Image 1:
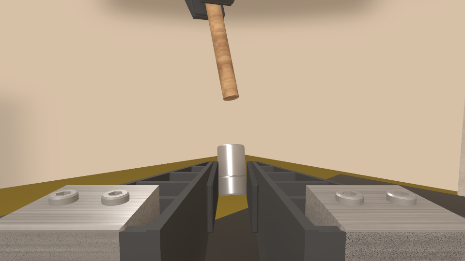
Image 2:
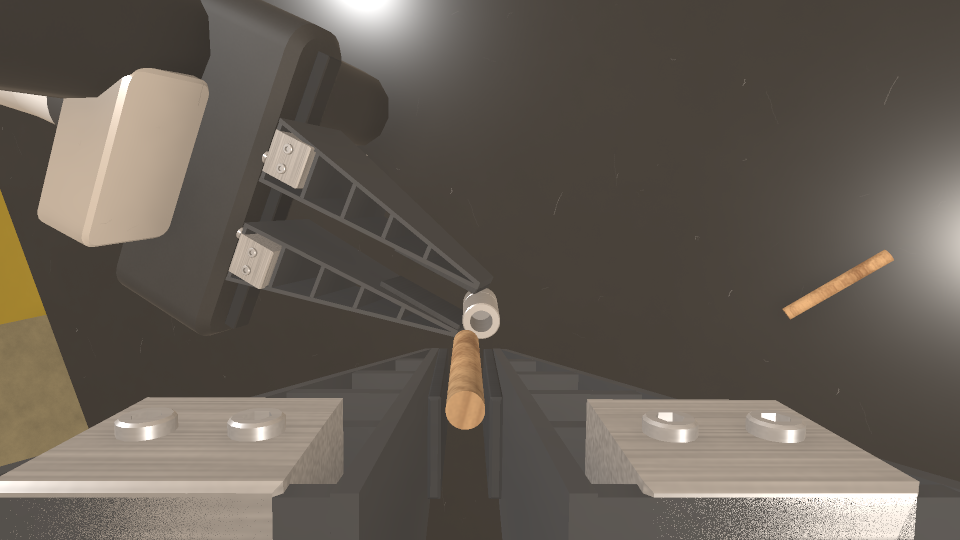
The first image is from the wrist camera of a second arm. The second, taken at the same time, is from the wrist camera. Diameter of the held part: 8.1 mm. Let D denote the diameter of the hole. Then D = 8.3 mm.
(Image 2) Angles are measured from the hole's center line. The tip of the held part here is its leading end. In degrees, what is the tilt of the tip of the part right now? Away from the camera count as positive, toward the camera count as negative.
+8.7°
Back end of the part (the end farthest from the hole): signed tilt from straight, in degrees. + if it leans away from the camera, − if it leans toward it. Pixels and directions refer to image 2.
-8.7°
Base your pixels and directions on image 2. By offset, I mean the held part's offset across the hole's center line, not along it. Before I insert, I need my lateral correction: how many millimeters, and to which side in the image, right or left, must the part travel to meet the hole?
5.4 mm, right
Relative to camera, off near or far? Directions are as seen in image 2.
Near
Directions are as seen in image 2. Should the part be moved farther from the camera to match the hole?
Yes
